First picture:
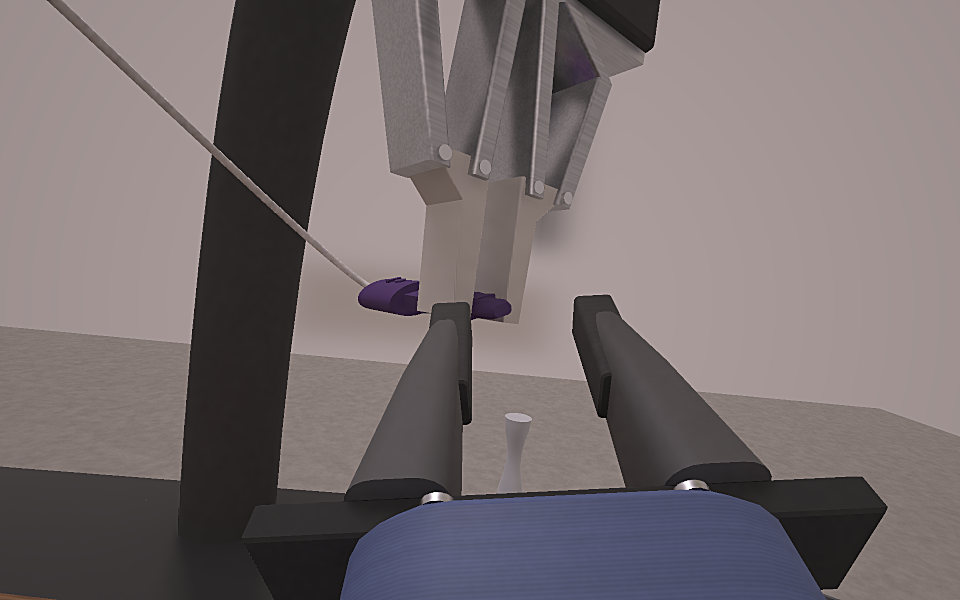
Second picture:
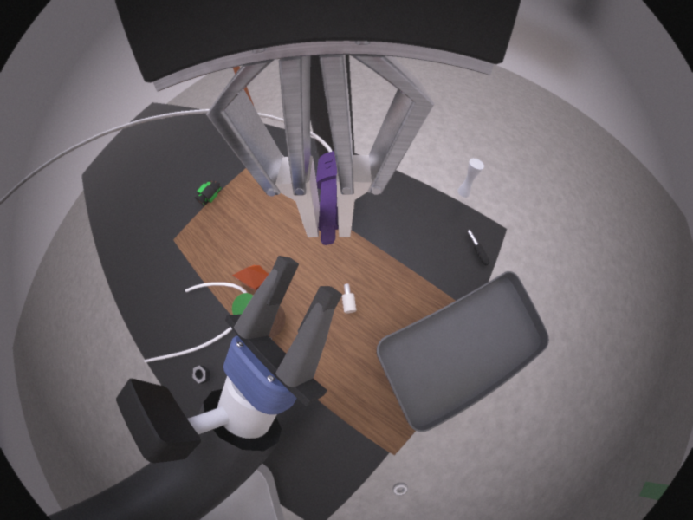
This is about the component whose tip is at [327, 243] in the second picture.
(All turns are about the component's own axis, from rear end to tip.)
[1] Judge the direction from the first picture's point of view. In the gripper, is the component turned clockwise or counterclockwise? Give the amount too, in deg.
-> 20.1° counterclockwise

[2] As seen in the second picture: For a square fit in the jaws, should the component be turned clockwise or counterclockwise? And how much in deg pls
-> 20.1° clockwise
